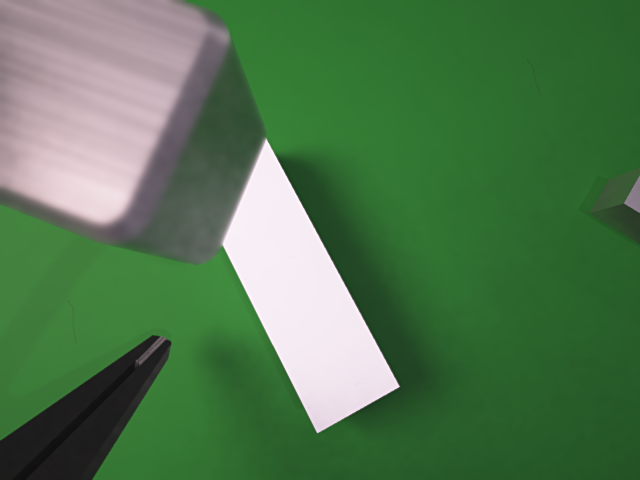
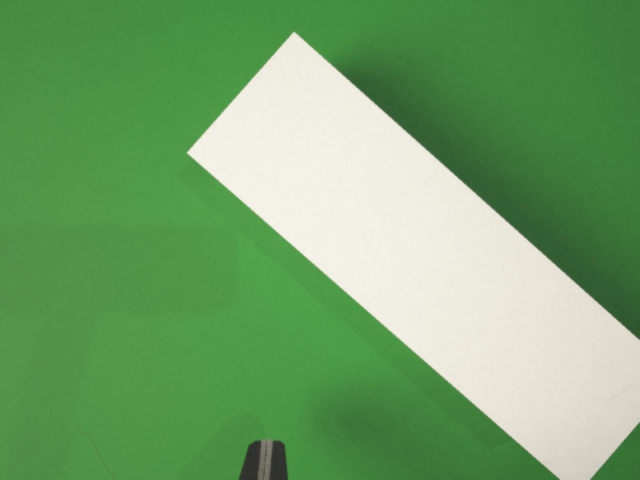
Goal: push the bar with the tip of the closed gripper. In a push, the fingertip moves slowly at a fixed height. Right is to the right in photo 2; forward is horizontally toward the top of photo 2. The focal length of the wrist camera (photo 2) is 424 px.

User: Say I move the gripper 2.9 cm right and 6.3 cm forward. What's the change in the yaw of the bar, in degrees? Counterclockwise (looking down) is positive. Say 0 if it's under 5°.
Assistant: -24
